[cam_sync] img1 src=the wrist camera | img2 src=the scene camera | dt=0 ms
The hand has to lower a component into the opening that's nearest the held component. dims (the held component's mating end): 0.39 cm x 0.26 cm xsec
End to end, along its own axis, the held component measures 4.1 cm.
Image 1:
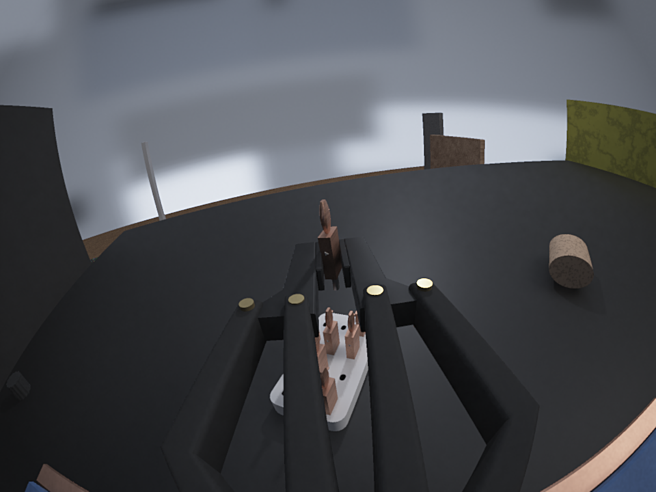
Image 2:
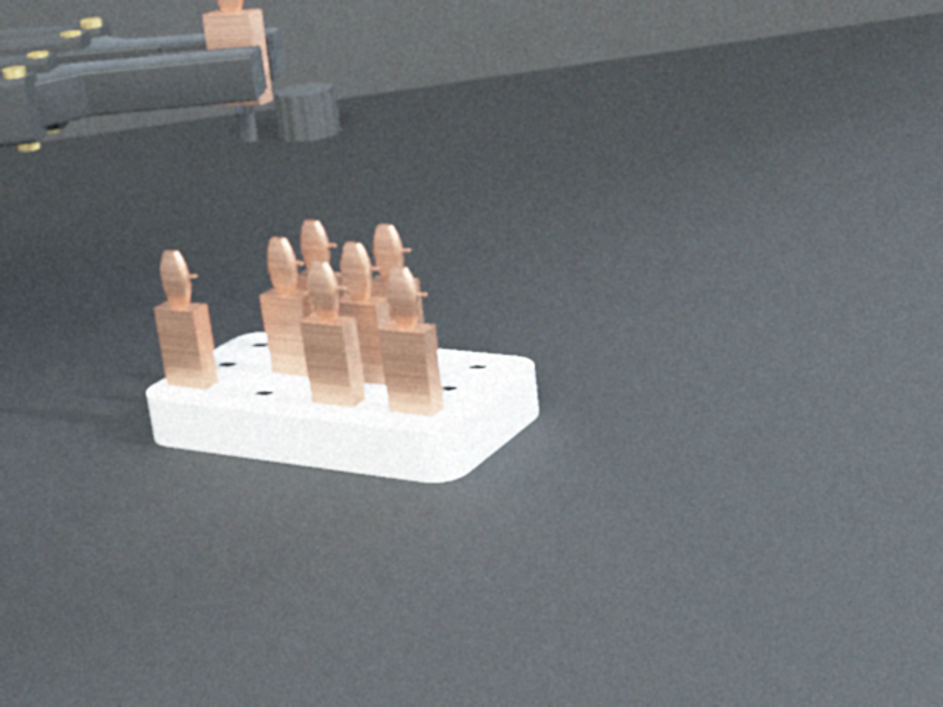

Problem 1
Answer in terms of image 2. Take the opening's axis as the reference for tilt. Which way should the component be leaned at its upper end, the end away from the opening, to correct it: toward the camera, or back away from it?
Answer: Toward the camera

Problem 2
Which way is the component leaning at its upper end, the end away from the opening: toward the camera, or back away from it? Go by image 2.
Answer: Back away from it

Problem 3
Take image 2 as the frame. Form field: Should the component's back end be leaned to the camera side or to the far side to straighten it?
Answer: The back end should be leaned 2° to the camera side.

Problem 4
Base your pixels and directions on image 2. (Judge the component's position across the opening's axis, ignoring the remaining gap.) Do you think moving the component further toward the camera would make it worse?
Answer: Yes

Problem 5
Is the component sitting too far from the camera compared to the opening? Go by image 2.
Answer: No

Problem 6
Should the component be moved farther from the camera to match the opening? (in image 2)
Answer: Yes

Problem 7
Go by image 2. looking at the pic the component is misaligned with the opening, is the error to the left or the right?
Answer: to the right

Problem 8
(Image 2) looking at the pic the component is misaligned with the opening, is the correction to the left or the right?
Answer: to the left
